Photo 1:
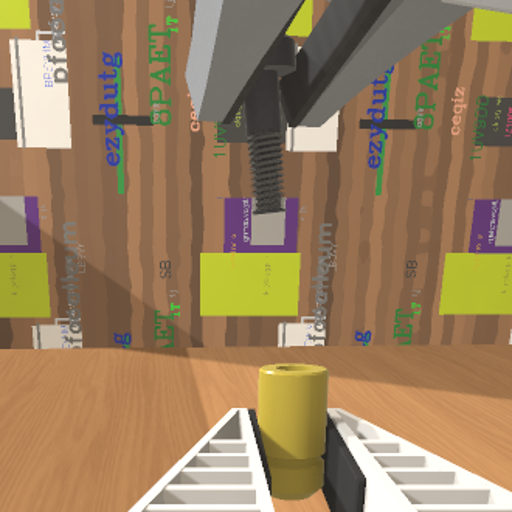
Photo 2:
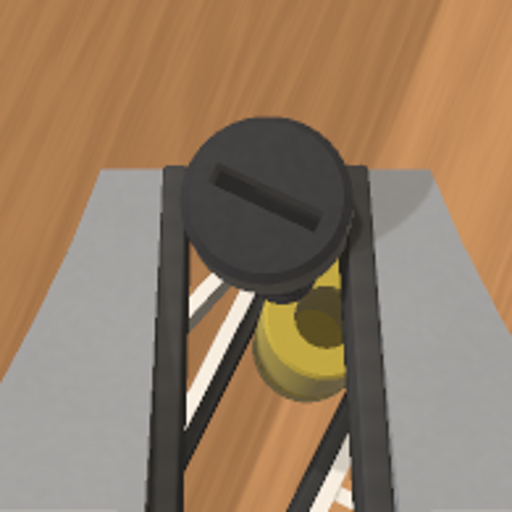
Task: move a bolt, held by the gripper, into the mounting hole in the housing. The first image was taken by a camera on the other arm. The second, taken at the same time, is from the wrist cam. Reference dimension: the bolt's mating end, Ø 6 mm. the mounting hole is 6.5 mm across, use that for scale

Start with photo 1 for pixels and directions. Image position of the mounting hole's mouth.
[293, 368]
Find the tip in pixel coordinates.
[269, 213]
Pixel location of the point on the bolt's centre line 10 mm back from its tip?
[265, 148]
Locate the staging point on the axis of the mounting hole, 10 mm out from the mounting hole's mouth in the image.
[295, 312]
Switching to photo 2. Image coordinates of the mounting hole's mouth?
[326, 317]
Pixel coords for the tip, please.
[282, 270]
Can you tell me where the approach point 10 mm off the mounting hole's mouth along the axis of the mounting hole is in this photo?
[337, 299]
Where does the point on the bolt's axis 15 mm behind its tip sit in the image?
[273, 230]
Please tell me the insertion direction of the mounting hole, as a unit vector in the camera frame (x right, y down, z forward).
[-0.04, 0.19, 0.98]
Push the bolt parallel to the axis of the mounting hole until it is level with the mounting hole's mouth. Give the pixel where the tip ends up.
[263, 322]
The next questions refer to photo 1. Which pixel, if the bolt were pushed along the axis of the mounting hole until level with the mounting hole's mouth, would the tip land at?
[265, 371]
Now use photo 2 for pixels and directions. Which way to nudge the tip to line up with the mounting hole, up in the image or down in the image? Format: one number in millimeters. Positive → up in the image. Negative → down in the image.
1
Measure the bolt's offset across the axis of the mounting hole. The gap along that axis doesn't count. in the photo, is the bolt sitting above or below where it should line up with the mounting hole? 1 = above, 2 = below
2
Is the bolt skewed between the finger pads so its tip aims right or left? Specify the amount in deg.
4° right
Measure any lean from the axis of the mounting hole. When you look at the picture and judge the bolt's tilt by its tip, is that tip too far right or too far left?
The tip is too far right.
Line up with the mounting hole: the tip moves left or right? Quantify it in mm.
6 mm right
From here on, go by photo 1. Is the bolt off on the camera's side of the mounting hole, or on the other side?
the camera's side
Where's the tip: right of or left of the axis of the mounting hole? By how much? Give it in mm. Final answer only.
5 mm left
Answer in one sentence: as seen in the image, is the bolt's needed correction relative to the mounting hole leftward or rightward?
Its needed correction is rightward.
